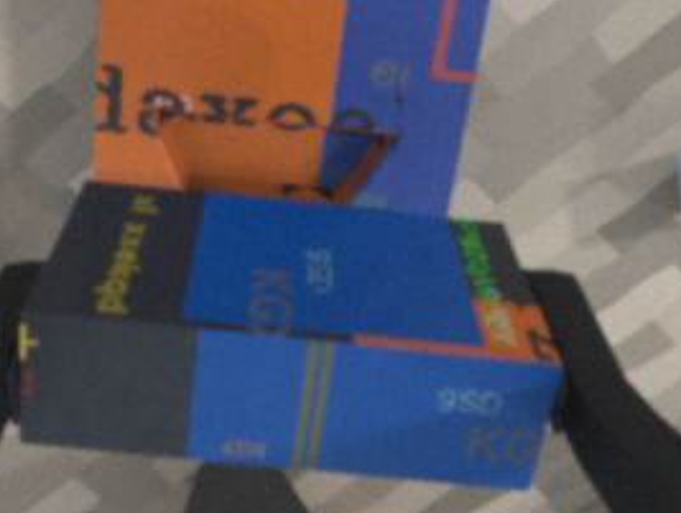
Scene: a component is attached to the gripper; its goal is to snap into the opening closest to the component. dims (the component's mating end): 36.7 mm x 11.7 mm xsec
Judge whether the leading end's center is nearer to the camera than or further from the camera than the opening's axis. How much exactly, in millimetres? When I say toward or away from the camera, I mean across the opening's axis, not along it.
Nearer, 2.3 mm
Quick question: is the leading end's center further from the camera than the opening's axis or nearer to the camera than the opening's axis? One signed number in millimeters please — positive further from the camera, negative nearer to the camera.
-2.3
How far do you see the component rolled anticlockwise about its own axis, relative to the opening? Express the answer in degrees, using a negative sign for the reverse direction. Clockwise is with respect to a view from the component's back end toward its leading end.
0
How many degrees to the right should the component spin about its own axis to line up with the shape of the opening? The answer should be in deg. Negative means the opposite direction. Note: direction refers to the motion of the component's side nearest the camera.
0
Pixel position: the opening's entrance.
[268, 164]
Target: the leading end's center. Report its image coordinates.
[289, 226]
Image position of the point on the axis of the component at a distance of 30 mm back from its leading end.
[285, 399]
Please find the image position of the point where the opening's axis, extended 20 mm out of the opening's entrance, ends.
[262, 239]
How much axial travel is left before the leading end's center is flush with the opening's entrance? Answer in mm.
19.6 mm
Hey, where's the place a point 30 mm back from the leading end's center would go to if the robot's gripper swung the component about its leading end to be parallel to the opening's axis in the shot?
[285, 399]
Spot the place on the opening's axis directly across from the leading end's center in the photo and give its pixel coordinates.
[263, 237]
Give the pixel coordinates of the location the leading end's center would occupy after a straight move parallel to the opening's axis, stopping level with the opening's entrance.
[290, 154]
